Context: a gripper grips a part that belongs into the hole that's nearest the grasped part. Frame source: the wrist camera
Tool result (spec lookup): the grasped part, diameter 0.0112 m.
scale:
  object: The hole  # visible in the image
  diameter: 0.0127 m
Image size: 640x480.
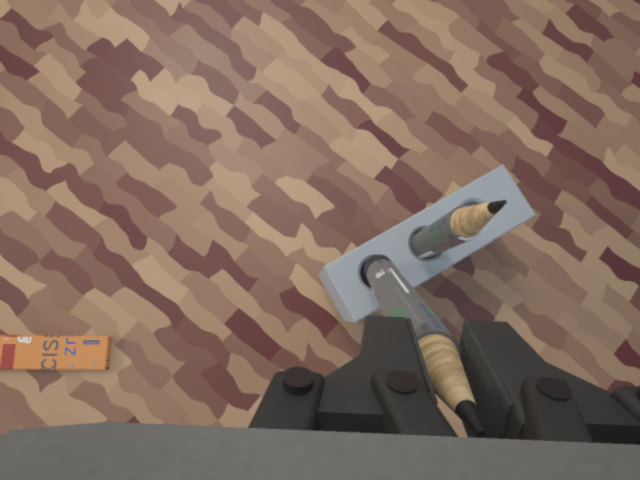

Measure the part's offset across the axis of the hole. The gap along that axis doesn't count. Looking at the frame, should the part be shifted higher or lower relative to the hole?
Lower
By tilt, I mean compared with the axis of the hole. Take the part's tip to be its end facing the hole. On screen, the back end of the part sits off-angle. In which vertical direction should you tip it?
Up
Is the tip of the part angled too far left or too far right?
Too far right
